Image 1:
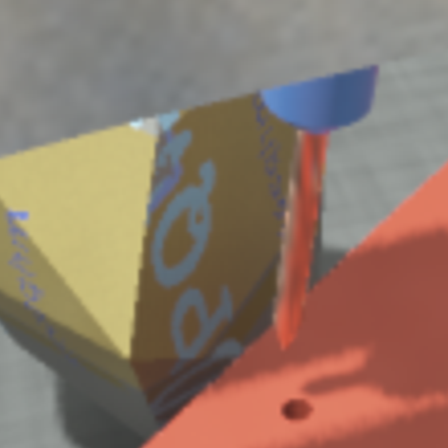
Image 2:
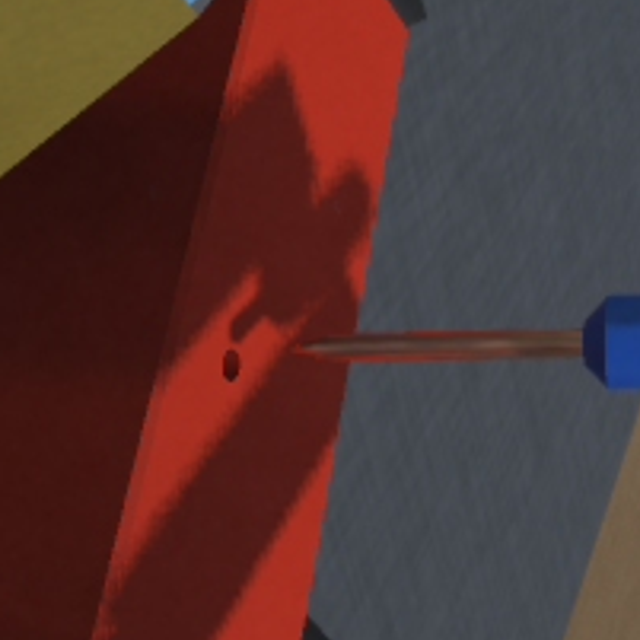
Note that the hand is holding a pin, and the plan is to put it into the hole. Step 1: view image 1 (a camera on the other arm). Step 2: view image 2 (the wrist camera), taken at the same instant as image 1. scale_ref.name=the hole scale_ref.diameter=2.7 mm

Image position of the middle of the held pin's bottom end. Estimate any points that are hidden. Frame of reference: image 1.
(284, 349)
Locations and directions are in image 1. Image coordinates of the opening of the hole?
(296, 409)
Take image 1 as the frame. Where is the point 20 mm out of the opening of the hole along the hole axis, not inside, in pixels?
(284, 222)
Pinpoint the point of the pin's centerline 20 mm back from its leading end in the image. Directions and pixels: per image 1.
(309, 156)
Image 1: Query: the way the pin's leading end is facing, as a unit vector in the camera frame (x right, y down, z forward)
[-0.15, 0.61, 0.78]
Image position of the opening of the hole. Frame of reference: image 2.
(231, 365)
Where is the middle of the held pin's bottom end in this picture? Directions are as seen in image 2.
(290, 348)
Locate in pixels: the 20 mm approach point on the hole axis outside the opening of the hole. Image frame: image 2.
(469, 359)
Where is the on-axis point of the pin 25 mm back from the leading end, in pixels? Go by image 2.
(604, 342)
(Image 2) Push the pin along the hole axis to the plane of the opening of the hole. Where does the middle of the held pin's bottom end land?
(223, 350)
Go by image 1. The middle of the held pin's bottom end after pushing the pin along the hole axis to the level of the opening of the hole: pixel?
(287, 397)
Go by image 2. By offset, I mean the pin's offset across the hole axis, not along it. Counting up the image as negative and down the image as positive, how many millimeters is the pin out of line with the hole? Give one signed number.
-1 mm
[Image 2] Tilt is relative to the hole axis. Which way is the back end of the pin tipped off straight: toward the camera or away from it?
The back end is tipped away from the camera.
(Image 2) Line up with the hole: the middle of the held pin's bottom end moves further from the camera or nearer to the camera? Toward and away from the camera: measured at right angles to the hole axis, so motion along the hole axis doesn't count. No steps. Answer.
Further
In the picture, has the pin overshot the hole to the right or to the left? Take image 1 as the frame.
It has overshot to the left.
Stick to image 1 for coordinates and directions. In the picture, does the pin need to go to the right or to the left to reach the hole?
It needs to go to the right.
